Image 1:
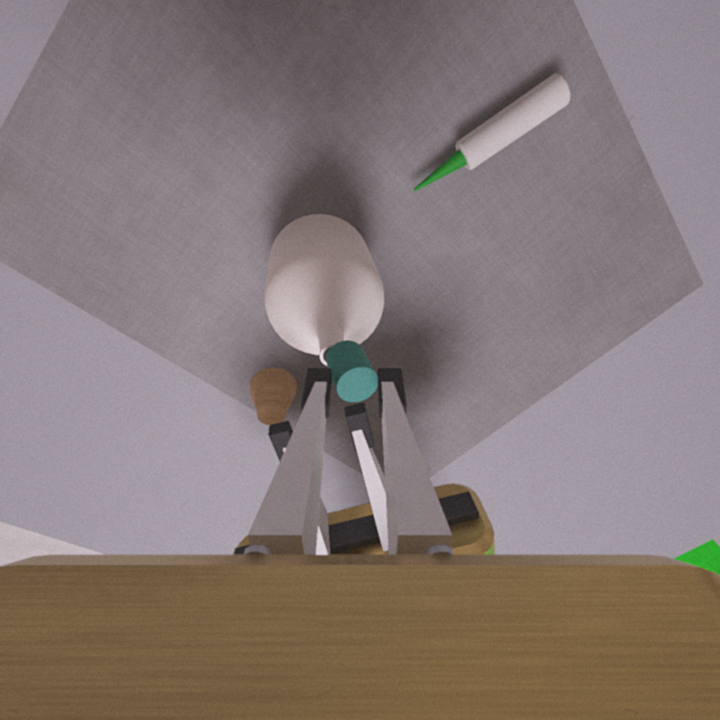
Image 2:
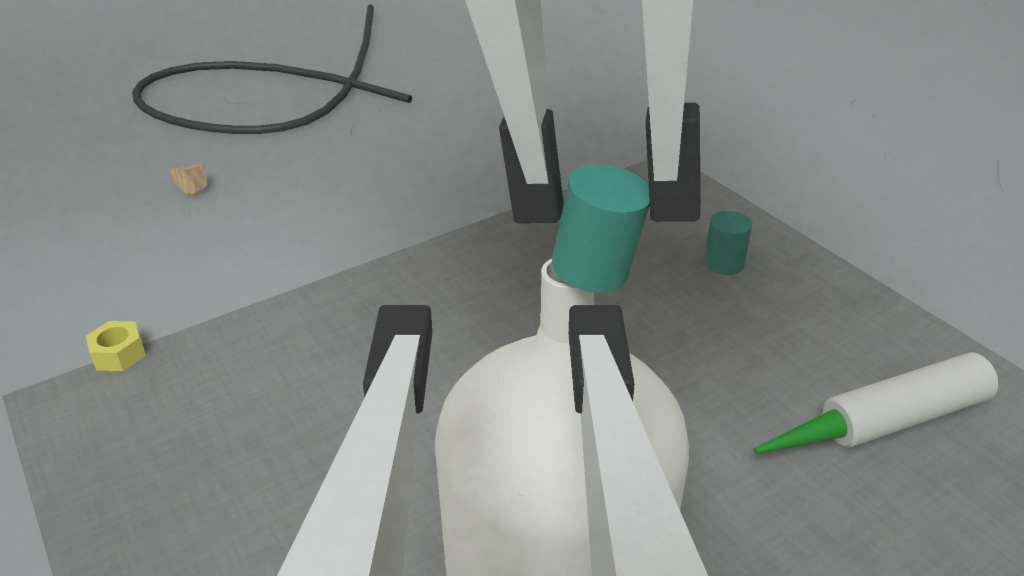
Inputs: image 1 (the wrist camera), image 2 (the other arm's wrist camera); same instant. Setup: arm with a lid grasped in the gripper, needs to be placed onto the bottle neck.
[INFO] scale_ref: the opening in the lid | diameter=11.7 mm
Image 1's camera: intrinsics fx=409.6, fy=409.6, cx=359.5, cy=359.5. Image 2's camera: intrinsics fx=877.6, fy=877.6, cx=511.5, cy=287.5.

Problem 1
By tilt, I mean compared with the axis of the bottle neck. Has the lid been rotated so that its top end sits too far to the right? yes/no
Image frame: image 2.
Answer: yes
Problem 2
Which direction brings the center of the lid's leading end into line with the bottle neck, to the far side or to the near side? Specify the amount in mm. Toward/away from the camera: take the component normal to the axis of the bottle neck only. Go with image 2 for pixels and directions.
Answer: 0 mm
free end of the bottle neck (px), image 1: (333, 355)
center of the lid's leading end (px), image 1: (344, 356)
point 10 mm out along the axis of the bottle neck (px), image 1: (335, 370)
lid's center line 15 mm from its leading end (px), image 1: (354, 378)
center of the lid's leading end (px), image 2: (590, 267)
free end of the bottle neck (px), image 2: (568, 270)
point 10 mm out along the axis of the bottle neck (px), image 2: (570, 229)
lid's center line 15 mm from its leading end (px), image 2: (605, 205)
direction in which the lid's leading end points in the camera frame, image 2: [-0.14, 0.76, 0.64]
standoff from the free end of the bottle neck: 1 mm
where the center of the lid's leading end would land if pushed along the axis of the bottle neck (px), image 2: (589, 272)
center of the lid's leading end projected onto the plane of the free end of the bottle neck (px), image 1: (344, 354)
